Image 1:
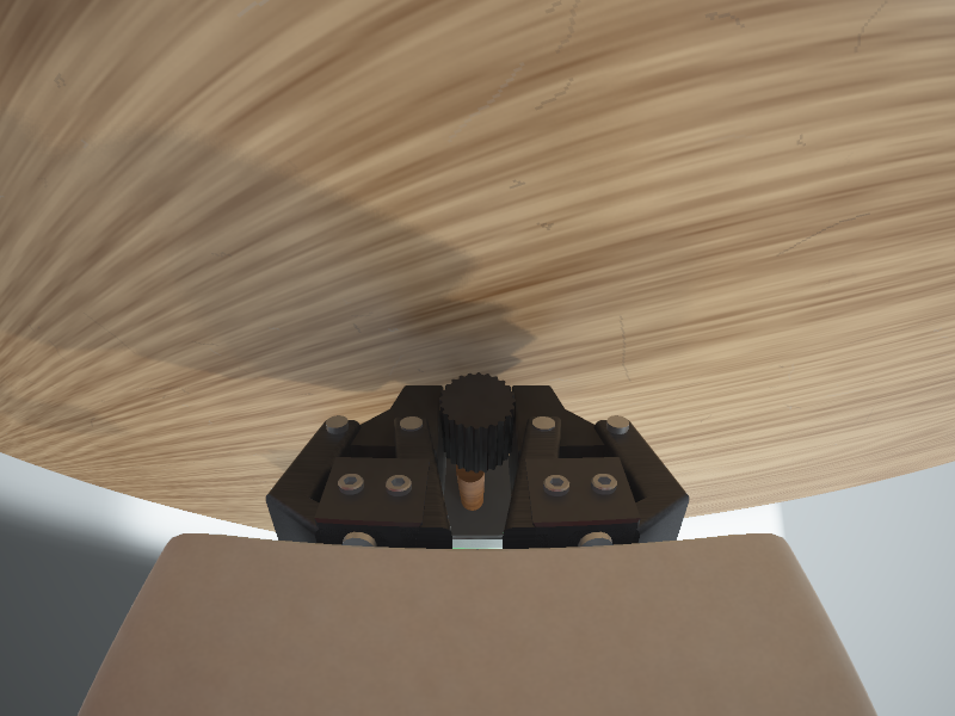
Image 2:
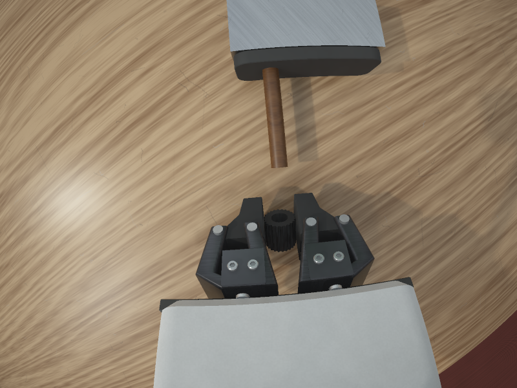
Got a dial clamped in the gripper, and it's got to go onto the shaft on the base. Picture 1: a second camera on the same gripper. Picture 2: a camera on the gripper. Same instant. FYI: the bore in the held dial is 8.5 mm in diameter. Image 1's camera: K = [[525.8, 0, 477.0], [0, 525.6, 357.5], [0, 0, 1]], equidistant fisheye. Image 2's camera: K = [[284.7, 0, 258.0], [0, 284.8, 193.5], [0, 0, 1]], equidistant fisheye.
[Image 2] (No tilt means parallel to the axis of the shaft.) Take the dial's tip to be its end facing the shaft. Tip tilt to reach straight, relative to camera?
21° away from the camera.
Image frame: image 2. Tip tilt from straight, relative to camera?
21° toward the camera.
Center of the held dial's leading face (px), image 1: (477, 444)
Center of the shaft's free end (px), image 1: (470, 468)
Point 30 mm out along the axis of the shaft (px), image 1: (468, 437)
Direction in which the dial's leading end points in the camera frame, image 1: [0.00, 0.73, 0.68]
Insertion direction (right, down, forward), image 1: [0.00, 0.43, 0.90]
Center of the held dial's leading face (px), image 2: (279, 217)
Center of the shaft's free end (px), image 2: (279, 167)
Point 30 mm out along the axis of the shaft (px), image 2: (284, 226)
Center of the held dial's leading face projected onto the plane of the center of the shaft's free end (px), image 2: (275, 167)
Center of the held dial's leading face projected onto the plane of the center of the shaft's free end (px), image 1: (477, 469)
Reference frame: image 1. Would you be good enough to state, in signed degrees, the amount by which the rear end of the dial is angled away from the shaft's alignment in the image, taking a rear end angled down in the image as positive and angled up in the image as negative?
-21°
